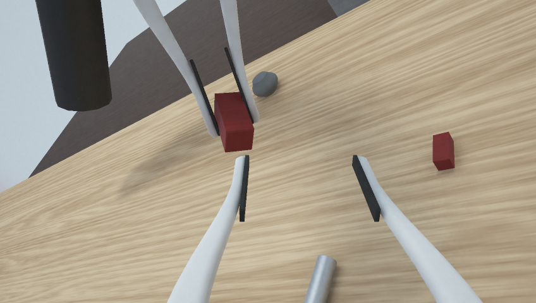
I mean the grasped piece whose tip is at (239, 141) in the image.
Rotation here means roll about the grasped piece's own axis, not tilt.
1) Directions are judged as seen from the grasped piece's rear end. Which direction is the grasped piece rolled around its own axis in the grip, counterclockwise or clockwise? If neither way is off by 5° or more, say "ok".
Counterclockwise
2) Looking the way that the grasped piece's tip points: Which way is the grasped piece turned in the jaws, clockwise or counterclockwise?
Counterclockwise
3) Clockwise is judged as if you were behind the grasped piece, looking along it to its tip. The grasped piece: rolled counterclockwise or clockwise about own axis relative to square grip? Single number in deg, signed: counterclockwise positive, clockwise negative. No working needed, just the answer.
+19.3
